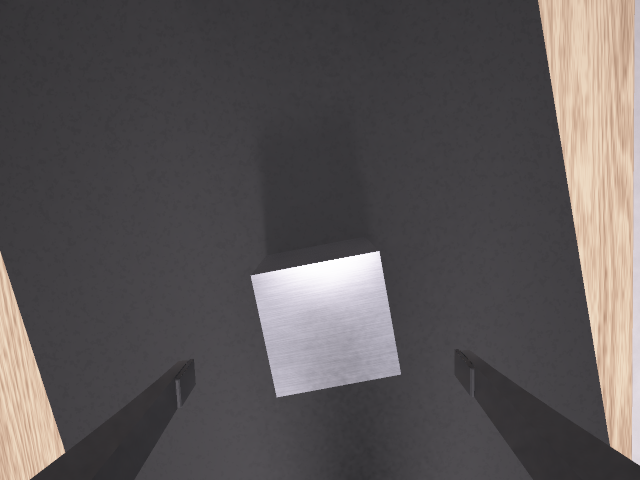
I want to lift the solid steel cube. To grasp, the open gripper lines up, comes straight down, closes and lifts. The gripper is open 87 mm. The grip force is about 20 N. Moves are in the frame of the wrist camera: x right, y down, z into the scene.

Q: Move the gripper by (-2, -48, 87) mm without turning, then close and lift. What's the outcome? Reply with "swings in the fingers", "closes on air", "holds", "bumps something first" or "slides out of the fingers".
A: closes on air

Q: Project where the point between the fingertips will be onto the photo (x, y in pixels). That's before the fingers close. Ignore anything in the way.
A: (319, 230)

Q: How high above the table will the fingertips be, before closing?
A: 27 mm

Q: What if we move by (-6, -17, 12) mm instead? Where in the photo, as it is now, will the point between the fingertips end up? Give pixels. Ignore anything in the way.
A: (306, 309)

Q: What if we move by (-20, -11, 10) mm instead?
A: (268, 328)

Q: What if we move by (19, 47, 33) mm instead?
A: (369, 457)

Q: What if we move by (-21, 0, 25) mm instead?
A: (271, 347)

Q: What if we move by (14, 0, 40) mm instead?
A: (356, 339)

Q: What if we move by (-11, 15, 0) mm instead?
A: (291, 411)

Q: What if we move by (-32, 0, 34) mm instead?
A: (247, 343)
